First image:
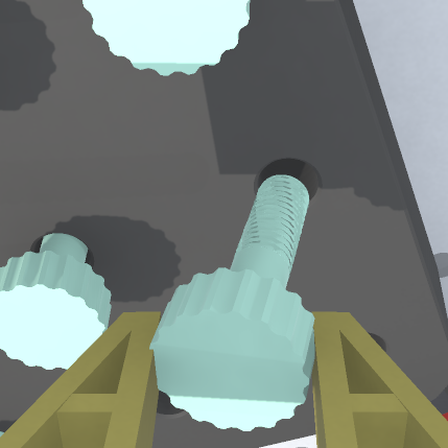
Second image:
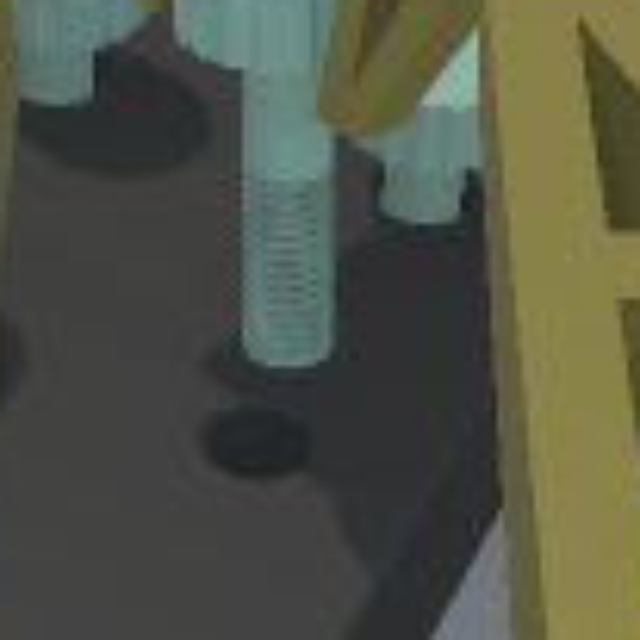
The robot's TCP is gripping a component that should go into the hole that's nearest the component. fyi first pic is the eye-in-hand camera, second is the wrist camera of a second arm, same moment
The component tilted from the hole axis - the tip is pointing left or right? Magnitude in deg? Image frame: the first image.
10° right
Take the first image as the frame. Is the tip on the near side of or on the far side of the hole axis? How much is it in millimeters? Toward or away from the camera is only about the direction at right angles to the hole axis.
3.0 mm to the near side
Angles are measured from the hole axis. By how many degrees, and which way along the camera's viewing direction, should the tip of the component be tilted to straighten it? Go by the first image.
5° toward the camera
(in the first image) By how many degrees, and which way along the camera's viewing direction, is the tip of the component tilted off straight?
5° away from the camera
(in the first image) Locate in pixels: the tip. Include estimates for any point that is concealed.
(283, 196)
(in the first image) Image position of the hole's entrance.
(287, 186)
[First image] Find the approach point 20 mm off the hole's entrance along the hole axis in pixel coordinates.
(291, 302)
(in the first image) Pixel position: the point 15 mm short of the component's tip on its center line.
(258, 276)
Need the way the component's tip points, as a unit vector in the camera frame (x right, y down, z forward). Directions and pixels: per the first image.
[0.19, -0.66, 0.72]
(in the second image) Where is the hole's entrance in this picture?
(257, 438)
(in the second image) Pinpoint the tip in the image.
(288, 347)
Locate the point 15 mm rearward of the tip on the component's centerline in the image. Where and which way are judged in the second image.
(287, 147)
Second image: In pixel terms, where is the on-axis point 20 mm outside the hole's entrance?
(278, 205)
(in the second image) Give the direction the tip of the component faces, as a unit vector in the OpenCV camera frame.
[0.00, 0.90, 0.43]
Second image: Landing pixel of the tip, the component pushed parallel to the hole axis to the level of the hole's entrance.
(282, 414)
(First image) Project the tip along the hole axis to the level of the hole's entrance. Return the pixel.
(283, 165)
